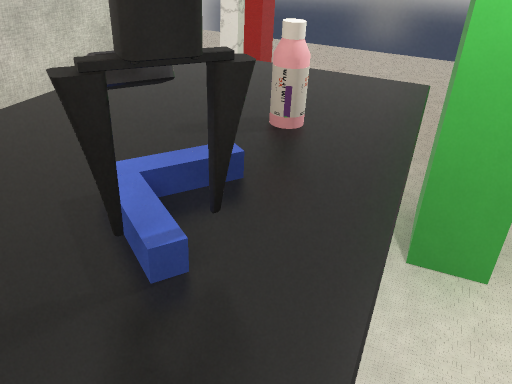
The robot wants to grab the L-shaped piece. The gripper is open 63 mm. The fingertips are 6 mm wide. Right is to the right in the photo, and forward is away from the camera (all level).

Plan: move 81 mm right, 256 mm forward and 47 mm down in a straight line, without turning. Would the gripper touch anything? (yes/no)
yes
